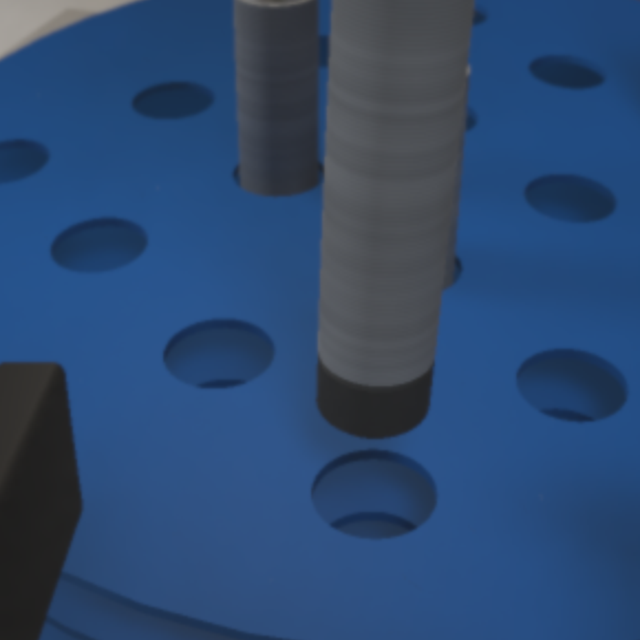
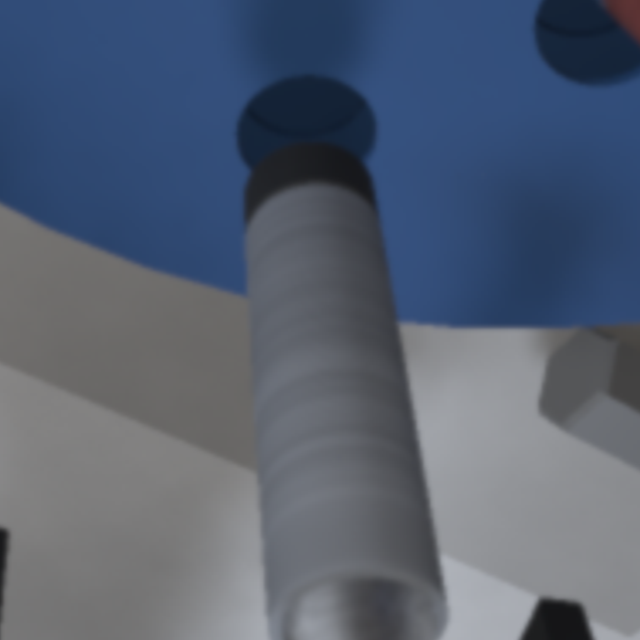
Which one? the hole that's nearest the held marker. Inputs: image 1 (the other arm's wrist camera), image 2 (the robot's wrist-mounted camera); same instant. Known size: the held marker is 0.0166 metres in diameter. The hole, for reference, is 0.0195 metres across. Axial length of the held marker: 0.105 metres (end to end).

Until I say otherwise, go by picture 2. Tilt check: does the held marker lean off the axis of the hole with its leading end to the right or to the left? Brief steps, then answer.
Leading end at (308, 191)
50 mm back along its center line: (341, 479)
If it were straight, that would be at (324, 482)
The difference has a component of 17.4 px to the right
At about 10.06 px/mm, that's 17.4 / 10.06 = 1.7 mm
Its rear end leans asin(1.7 / 50) = 2° that way, so its leading end points to the left
=> left
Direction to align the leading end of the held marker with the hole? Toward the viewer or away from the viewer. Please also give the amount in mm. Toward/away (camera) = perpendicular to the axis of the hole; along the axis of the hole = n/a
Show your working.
Picture 2: leading end at (308, 191), hole at (307, 135)
Picture 1: leading end at (372, 405), hole at (374, 492)
Let g be the gap along the axis, d the offset away from picture 2's camera, and s the offset to the right in picture 2
s ≈ -0.1 mm
In picture 2 it looks 7.2 mm out along the axis: 0.54 g + 0.84 d = 7.2
In picture 1 it looks 12.7 mm out along the axis: 0.7 g - 0.68 d + 0.21 s = 12.7
Solving: g = 16.3 mm, d = -1.9 mm
=> away, 1.9 mm
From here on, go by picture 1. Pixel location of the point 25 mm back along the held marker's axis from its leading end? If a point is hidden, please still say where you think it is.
(382, 263)
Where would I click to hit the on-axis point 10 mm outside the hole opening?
(375, 445)
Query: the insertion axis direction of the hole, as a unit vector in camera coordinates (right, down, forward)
[-0.05, 0.68, 0.73]
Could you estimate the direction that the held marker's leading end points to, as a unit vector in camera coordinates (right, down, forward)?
[-0.08, 0.69, 0.72]
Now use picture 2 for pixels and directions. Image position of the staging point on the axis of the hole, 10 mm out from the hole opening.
(308, 175)
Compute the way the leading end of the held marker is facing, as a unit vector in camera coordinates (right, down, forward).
[-0.12, -0.81, 0.58]
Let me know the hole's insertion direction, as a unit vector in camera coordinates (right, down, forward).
[-0.09, -0.81, 0.58]
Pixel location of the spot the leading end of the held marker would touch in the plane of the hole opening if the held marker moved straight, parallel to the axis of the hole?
(305, 124)
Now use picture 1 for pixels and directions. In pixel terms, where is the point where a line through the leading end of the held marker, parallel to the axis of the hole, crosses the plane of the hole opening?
(370, 484)
